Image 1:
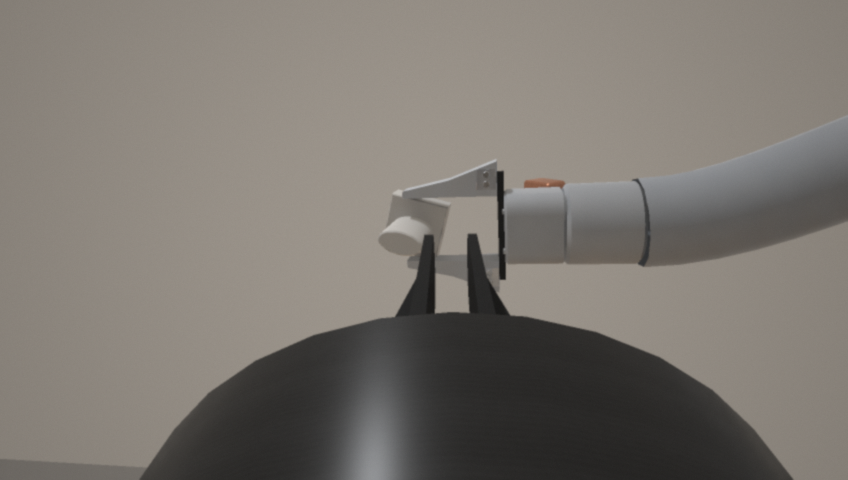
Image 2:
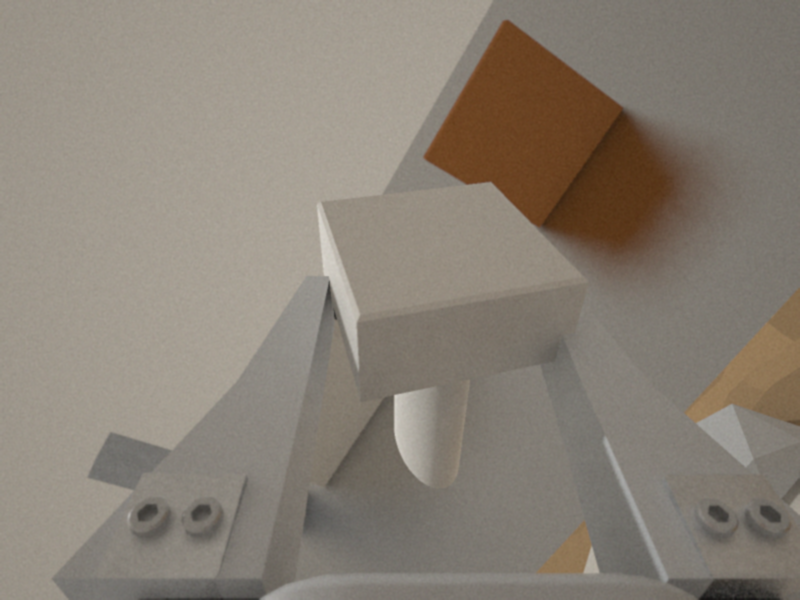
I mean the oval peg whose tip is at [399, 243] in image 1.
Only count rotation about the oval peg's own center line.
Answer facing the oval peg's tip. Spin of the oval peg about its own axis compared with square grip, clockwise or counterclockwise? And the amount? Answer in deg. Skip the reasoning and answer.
clockwise, 16 degrees
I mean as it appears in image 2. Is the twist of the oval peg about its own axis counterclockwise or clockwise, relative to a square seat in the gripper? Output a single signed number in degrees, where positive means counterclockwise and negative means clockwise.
16
